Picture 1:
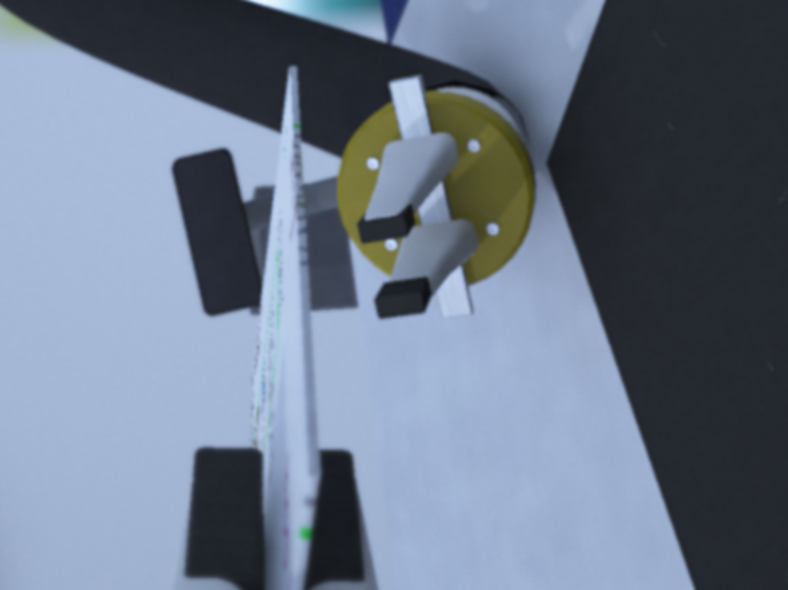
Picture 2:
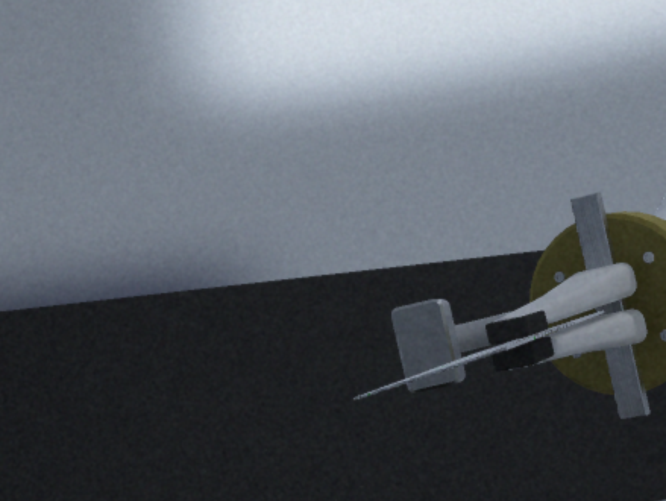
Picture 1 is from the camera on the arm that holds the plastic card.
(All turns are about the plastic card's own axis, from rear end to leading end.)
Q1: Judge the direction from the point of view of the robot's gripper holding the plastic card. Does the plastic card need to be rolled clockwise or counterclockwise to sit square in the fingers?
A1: counterclockwise
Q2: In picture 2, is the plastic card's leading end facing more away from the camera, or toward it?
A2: toward
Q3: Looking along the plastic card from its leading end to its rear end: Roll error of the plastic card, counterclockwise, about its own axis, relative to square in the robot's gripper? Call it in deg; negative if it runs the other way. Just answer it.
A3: 6.4
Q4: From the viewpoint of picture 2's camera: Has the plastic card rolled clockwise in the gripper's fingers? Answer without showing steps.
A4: no
